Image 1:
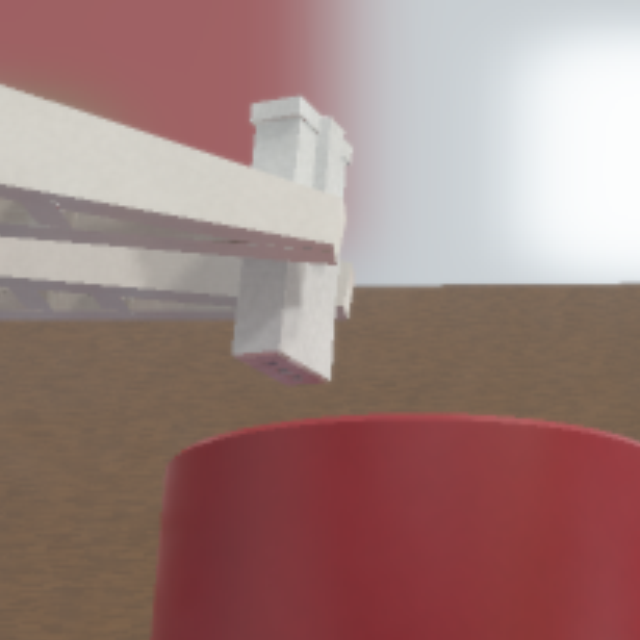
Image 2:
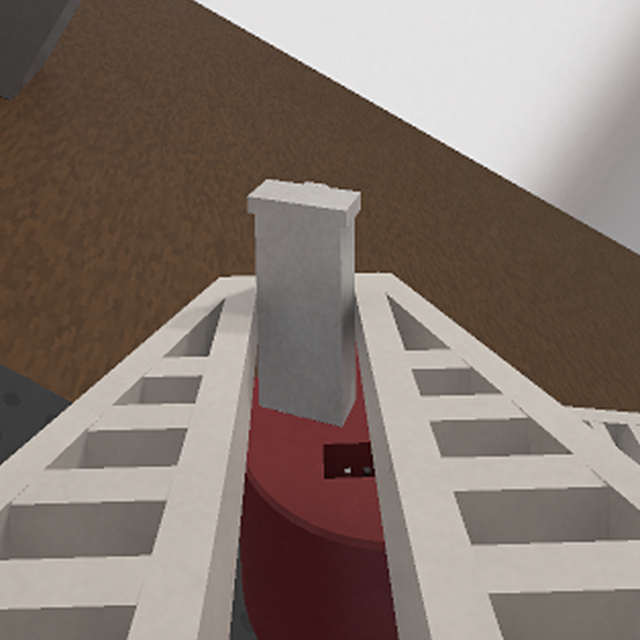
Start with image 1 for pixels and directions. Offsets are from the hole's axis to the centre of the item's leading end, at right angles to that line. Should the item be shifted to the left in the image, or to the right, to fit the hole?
It should be shifted to the right.
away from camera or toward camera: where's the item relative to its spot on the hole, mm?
away from camera, 7.8 mm
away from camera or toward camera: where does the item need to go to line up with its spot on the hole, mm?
toward camera, 7.8 mm
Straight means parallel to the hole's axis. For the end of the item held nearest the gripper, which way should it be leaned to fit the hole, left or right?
left
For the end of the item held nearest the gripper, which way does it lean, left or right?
right
